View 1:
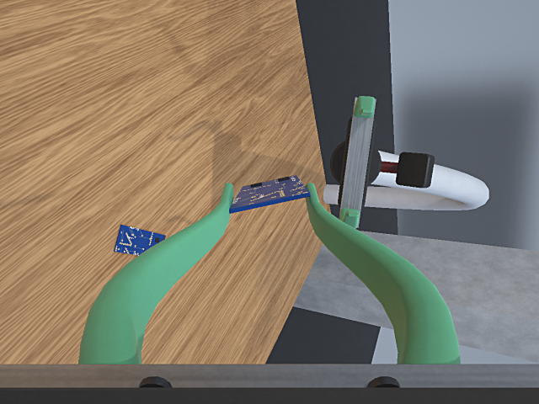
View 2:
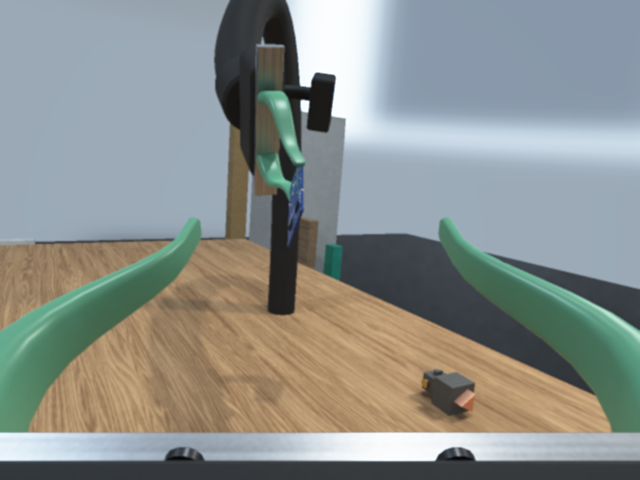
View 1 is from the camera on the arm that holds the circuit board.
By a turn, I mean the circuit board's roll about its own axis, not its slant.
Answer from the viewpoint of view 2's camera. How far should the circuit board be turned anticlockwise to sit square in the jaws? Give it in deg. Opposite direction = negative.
+12

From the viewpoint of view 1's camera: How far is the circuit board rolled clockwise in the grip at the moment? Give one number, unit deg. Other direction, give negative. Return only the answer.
-12

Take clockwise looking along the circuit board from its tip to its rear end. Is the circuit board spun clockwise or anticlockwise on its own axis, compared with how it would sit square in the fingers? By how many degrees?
Clockwise, 12°

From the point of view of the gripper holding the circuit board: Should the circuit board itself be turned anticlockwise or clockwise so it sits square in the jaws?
Clockwise
